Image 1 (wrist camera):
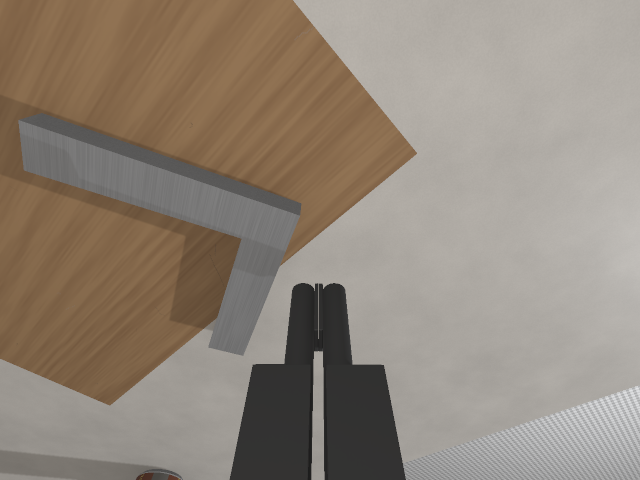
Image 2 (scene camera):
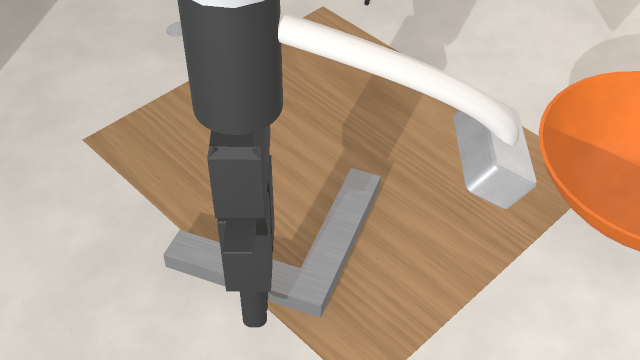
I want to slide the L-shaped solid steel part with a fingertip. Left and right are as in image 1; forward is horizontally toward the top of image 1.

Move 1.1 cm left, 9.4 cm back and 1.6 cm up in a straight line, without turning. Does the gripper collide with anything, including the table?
No
